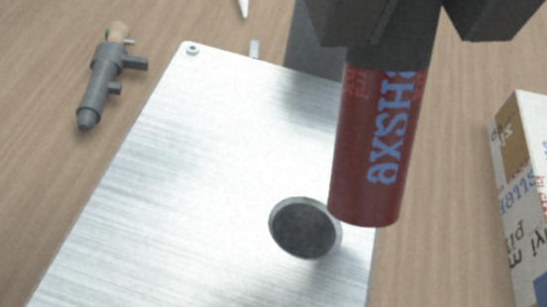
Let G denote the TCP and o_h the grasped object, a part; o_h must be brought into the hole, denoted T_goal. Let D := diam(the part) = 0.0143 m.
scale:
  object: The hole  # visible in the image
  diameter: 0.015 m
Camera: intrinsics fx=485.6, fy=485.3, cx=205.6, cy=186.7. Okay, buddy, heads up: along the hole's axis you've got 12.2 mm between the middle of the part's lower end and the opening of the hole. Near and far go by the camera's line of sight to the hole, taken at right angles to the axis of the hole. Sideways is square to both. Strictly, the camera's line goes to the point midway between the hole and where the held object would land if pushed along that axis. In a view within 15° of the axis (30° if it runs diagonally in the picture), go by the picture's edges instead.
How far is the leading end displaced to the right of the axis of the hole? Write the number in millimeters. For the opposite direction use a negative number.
8.9
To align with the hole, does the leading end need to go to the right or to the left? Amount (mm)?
left, 8.9 mm
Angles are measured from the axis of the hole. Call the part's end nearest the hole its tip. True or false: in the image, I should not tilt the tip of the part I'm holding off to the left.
False
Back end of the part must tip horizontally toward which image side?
Right
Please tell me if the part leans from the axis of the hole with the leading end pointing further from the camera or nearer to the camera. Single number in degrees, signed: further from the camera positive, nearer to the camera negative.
-22
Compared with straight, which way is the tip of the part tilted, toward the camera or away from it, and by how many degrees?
Toward the camera, 22°
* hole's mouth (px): [305, 226]
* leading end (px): [361, 211]
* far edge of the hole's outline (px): [318, 204]
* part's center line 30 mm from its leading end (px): [386, 63]
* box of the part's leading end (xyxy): [326, 196, 398, 229]
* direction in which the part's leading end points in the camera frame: [0.00, 0.90, 0.43]
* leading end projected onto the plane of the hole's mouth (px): [343, 242]
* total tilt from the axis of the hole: 28 degrees
